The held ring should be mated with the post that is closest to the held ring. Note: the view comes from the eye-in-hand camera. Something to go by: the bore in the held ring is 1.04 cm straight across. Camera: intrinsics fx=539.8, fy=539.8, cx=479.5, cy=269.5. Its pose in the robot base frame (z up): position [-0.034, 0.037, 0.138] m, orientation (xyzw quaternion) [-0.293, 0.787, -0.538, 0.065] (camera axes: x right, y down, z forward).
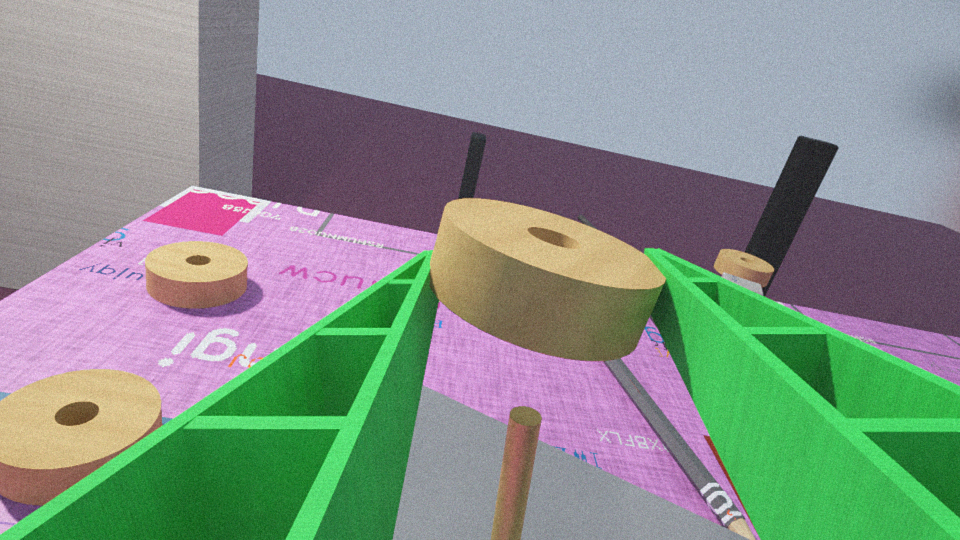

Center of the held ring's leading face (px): [532, 302]
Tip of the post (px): [525, 415]
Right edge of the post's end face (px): [541, 418]
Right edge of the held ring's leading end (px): [636, 336]
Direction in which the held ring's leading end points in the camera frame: [-0.27, 0.90, 0.33]
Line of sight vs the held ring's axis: 69°
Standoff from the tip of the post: 22 mm
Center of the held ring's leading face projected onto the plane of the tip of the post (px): [517, 398]
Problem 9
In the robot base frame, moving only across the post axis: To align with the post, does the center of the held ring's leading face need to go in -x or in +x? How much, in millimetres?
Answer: -x, 4 mm
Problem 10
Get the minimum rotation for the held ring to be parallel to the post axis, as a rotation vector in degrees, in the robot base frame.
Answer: [-6, 8, 1]
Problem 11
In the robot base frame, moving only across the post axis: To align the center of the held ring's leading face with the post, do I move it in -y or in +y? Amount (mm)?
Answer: +y, 4 mm
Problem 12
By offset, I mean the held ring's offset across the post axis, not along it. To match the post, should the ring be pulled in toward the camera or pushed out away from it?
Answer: Pulled in
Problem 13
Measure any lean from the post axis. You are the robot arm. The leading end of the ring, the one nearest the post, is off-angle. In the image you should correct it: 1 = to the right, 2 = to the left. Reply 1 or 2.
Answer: 1
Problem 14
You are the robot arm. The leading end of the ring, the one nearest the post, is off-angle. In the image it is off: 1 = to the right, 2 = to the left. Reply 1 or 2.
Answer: 2
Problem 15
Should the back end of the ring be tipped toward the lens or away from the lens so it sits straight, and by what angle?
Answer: Toward the lens, 2°
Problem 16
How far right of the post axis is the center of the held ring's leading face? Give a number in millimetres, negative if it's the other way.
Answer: -2
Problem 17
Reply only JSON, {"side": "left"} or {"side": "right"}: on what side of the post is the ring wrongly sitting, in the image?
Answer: {"side": "left"}
